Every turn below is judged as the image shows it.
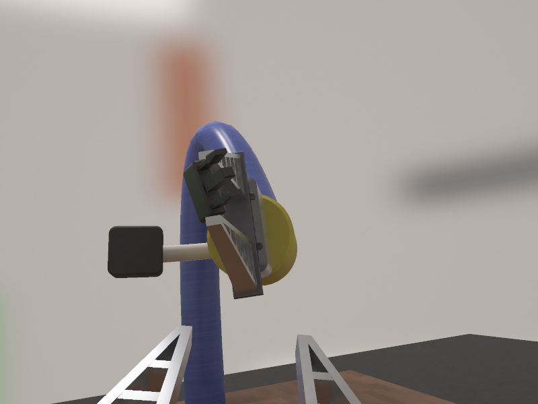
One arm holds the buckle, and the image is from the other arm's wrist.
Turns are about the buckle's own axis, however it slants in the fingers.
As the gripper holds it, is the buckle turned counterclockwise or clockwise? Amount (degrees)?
Counterclockwise, 14°
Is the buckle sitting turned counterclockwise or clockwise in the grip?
Counterclockwise
